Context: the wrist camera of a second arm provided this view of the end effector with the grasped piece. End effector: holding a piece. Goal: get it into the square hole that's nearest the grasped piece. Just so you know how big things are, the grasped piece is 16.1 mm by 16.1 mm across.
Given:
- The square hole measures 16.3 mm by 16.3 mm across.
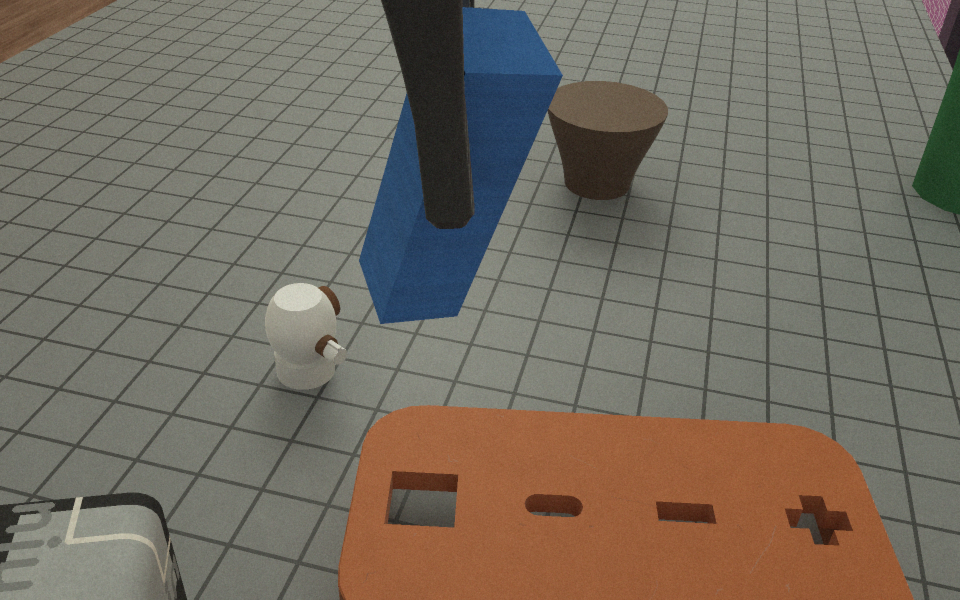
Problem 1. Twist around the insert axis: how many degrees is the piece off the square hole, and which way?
24°, counterclockwise

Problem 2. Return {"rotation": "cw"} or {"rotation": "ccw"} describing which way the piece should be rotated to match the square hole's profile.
{"rotation": "cw"}

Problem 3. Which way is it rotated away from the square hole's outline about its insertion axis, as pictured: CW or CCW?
CCW

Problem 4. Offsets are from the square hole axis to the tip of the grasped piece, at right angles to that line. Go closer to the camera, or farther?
Closer.

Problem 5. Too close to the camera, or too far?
Too far.

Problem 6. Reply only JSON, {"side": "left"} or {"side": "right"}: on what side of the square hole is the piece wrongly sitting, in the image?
{"side": "left"}

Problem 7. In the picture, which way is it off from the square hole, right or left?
left

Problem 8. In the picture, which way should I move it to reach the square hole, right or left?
right

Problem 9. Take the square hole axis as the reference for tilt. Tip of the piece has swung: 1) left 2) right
1

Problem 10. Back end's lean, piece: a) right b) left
a

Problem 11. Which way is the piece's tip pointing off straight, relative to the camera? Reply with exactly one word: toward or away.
away

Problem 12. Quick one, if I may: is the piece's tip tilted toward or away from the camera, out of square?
Away

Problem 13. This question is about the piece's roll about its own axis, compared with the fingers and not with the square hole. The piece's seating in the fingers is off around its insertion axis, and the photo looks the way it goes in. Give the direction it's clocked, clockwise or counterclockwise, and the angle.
counterclockwise, 26°

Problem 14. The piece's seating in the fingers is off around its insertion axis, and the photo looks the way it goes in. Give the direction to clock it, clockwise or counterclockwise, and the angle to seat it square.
clockwise, 26°

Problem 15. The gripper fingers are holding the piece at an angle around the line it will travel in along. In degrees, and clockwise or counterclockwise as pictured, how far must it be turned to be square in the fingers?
26 degrees, clockwise
